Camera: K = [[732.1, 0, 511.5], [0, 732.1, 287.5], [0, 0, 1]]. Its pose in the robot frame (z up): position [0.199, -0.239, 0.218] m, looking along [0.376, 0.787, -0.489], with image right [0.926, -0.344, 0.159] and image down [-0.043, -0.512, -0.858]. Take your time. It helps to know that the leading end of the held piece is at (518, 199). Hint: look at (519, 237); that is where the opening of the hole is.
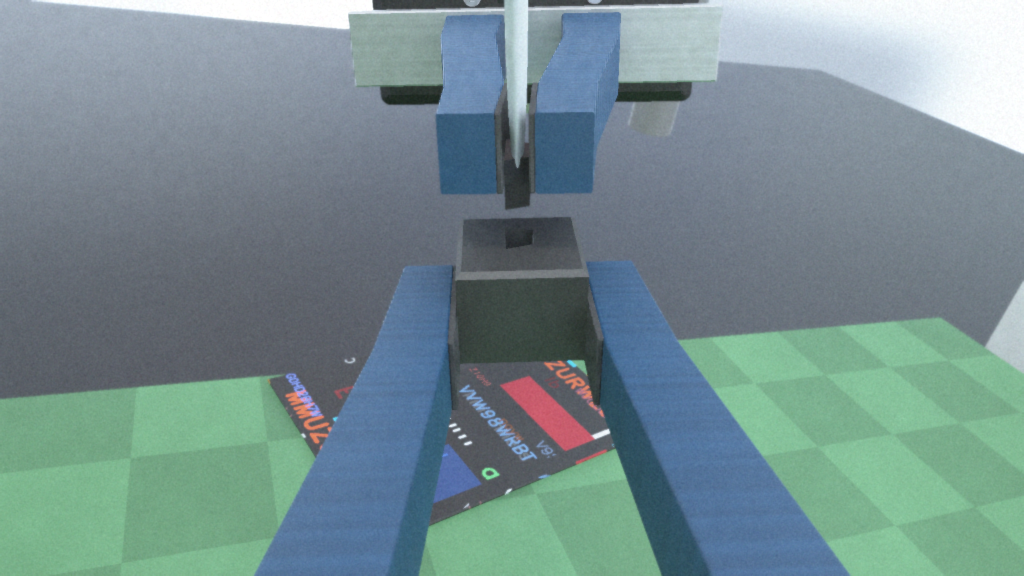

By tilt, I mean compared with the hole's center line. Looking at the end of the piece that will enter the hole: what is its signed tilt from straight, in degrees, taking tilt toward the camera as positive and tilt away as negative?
-7.6°
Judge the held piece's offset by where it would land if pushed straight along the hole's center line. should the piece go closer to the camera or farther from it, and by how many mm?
closer to the camera, 1 mm
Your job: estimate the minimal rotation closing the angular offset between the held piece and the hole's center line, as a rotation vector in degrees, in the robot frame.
[-7, 3, -1]
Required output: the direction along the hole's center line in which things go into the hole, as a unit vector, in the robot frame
[0.17, -0.03, -0.99]
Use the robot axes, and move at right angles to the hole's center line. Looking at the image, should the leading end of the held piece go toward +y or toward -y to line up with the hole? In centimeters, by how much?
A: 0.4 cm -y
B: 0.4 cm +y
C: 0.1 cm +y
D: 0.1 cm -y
D
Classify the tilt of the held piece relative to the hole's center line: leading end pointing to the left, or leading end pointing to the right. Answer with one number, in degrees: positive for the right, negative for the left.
+0.2
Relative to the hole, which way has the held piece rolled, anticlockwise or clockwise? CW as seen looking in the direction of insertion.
Clockwise
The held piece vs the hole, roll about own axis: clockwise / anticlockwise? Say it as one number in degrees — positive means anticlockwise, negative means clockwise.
-4.8
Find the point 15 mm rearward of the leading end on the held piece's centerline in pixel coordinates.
(517, 109)
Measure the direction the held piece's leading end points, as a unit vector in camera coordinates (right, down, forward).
[0.01, 0.78, 0.63]
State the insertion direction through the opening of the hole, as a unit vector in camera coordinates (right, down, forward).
[0.01, 0.85, 0.52]
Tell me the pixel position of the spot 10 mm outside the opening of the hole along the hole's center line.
(519, 178)
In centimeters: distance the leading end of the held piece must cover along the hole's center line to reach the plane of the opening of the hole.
0.6 cm
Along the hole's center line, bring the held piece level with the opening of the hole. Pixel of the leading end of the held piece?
(518, 233)
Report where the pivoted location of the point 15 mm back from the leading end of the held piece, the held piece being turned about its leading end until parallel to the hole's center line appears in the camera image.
(517, 104)
